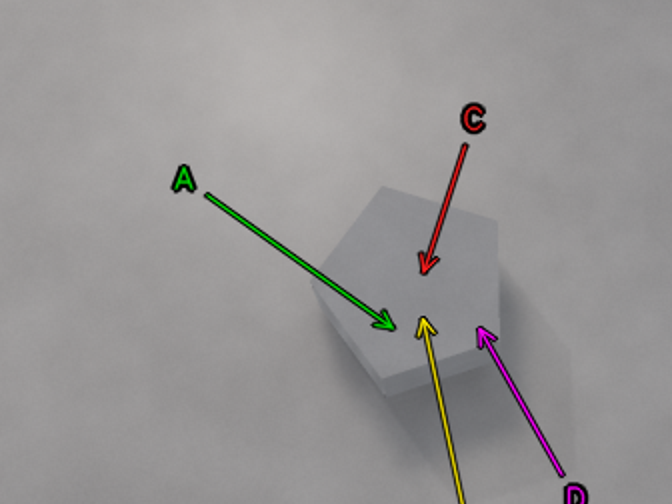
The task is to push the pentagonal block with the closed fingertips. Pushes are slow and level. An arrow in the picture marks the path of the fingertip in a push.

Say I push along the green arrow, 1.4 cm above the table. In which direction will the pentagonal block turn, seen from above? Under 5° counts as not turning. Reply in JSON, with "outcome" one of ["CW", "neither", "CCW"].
{"outcome": "CCW"}

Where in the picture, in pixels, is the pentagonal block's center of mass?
[414, 294]
